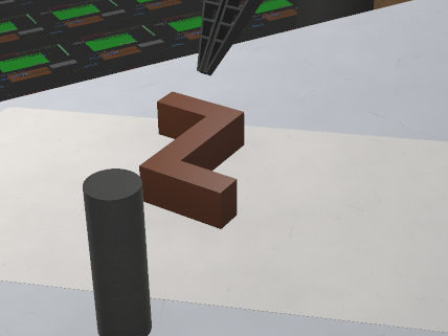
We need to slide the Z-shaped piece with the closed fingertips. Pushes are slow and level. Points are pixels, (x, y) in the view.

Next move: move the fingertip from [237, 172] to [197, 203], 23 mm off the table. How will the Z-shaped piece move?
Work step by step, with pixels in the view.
In the view, it goes mostly left.
The center of mass is at [194, 154]. Projected to the push's height, it's at [194, 148].
The push's line passes below the center of mass.
Pushing left, below the center of mass, turns it clockwise.
Answer: It slides, and turns clockwise by about 15° (seen from above).
